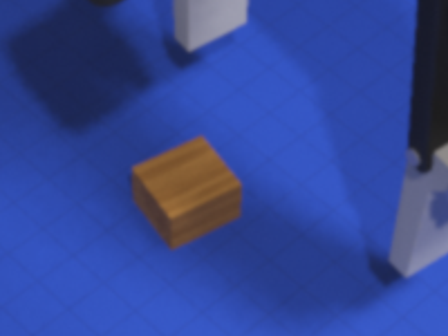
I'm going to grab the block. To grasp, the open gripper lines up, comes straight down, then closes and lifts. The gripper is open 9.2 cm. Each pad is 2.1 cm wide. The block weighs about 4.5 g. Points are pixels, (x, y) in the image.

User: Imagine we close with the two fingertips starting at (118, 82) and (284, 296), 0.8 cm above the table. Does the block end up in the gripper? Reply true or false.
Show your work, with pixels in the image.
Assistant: Way in: clear.
The fingers overlap it by 0.6 cm from their tips.
Width at the pads: 2.1 cm
Once gripped, the pads press on it head-on.
Weight: about 4.5 g
Center of mass: (186, 192), 0.4 cm horizontally from the middle of where it's gripped
The pads can hold that.
Answer: true
